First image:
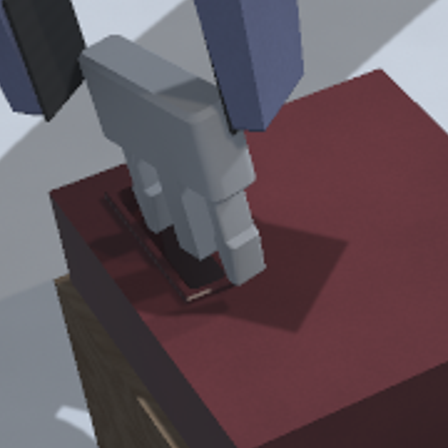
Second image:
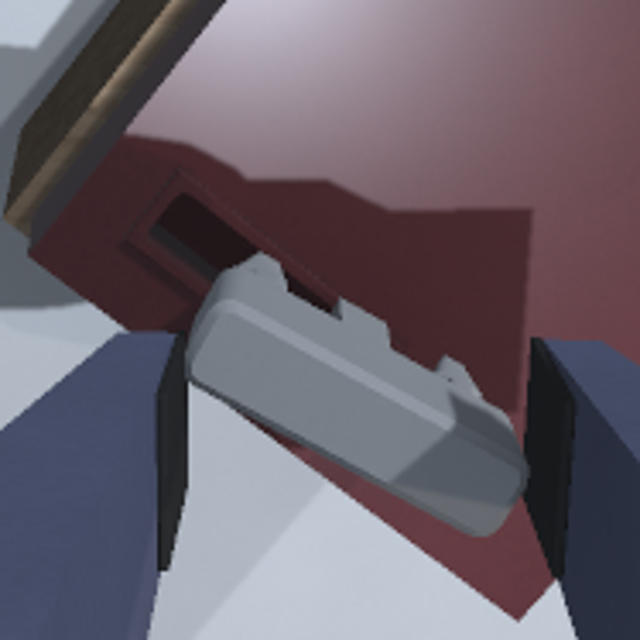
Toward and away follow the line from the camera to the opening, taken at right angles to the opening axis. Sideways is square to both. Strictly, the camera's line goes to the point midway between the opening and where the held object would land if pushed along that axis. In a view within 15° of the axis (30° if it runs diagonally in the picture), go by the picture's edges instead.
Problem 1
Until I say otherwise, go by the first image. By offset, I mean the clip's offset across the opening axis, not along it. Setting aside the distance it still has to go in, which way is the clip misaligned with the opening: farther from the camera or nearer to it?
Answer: Nearer
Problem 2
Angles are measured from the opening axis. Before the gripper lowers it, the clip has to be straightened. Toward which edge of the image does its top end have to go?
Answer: Right
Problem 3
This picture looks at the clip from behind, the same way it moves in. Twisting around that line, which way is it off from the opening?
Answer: Counterclockwise.
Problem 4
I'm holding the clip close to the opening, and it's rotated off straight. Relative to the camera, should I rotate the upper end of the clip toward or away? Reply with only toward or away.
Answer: toward
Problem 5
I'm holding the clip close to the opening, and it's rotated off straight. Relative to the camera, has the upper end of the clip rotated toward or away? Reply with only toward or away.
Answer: away
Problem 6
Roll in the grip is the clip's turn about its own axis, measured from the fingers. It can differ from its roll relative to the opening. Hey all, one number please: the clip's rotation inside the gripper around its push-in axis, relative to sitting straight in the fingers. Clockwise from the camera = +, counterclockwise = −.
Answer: 29°
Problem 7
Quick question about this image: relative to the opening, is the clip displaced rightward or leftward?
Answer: It's displaced rightward.
